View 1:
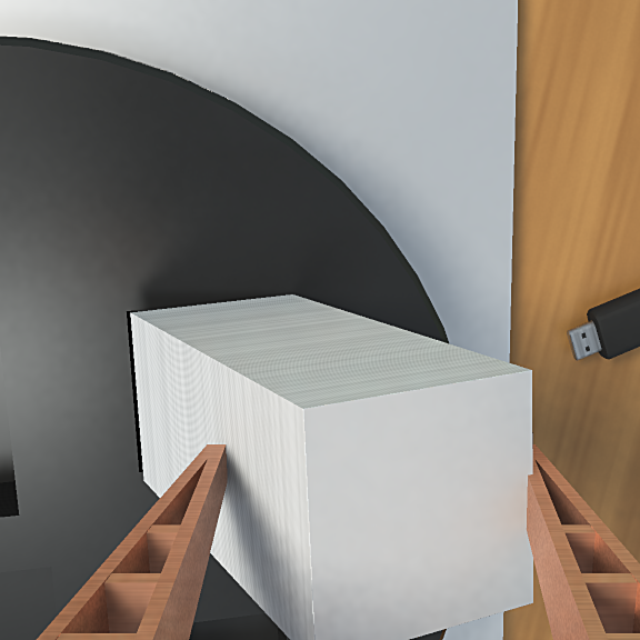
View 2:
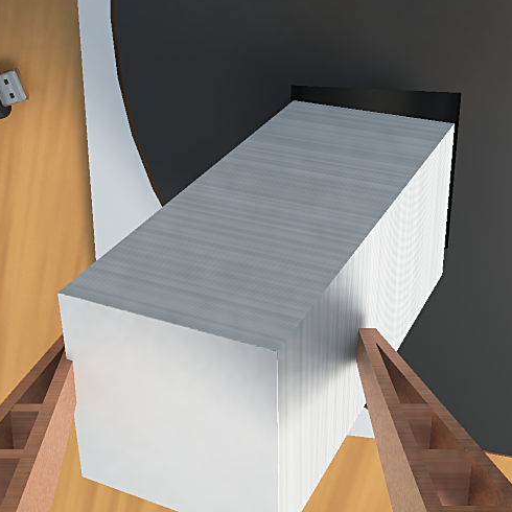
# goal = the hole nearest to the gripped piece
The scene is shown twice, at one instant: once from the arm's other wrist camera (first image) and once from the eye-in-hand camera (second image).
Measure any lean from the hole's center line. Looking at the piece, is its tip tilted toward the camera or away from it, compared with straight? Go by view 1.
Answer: away
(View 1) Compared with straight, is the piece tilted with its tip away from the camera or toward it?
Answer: It's tilted with its tip away from the camera.
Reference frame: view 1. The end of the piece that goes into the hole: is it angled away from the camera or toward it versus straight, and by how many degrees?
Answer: Away from the camera, 2°
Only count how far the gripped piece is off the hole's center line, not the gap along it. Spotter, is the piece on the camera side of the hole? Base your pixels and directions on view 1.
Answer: Yes
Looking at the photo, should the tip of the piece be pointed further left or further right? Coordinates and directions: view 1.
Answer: It should be pointed further right.
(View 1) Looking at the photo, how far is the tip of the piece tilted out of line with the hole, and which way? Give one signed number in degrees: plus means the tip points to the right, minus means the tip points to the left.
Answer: -16°
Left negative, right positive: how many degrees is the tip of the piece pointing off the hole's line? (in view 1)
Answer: -16°
